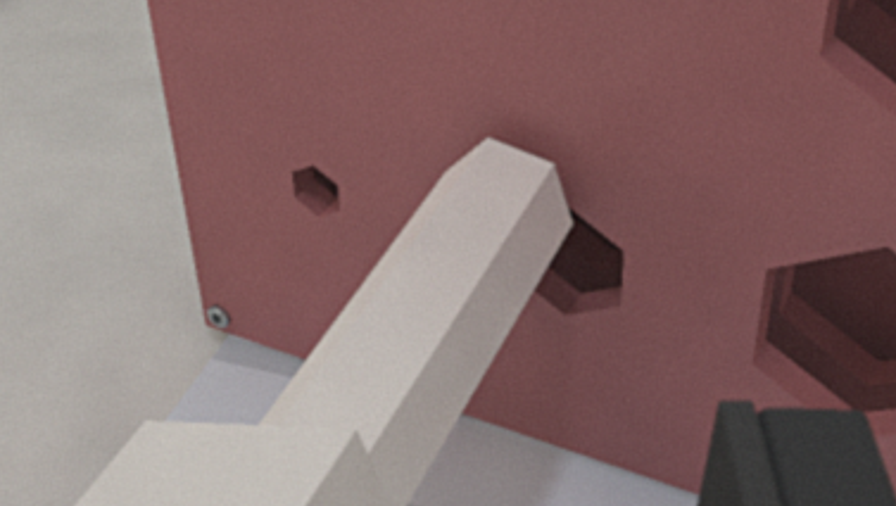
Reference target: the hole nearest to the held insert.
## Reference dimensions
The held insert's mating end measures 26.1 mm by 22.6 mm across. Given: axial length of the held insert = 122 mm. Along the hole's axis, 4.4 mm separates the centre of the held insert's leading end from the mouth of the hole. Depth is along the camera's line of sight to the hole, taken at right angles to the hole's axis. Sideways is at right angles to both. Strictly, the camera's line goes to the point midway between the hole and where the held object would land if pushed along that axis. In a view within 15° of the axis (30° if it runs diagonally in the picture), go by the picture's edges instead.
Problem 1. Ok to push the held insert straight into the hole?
No. Swing the held insert's rear end 4.6 degrees left, pivoting on its leading end. Twist it 17.4 degrees clockwise, as seen from its rear end. Move the held insert 16.7 mm right and 7.9 mm farther from the camera. Then guide it straight in.
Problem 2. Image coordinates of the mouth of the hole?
(567, 263)
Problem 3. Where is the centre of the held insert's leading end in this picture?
(508, 197)
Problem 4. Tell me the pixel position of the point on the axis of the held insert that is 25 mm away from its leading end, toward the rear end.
(457, 274)
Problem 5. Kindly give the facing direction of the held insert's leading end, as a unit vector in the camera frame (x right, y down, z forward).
[0.40, -0.59, 0.70]
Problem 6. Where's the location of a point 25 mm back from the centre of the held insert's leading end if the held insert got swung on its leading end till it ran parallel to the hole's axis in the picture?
(446, 270)
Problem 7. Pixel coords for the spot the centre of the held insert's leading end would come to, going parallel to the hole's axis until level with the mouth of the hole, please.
(518, 185)
